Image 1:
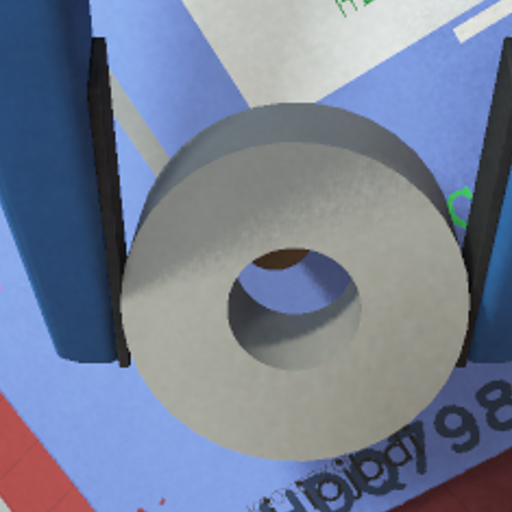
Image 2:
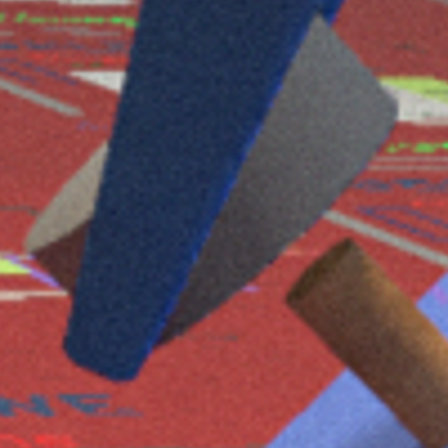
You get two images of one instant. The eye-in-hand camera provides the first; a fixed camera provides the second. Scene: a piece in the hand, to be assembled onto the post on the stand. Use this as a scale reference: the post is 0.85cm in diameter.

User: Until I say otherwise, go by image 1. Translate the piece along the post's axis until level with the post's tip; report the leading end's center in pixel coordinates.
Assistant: (292,234)

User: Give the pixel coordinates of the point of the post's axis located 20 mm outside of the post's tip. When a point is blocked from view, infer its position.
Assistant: (279,311)

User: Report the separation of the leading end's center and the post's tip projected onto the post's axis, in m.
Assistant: 0.0067 m

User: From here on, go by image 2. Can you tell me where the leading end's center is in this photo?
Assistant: (262,229)

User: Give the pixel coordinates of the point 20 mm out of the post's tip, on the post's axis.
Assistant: (167,114)

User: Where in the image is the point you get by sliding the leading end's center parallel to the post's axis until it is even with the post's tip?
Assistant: (312,281)

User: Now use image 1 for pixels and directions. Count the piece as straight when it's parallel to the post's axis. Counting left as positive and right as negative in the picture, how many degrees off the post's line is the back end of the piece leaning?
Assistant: 2°

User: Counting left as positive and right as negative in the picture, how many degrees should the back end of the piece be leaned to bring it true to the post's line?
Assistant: -2°

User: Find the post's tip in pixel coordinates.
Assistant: (275,234)

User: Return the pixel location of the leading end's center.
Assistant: (294,257)

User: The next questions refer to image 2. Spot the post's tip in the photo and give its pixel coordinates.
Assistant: (318,270)

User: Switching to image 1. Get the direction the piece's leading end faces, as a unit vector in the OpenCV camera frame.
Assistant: [0.04, -0.44, 0.90]
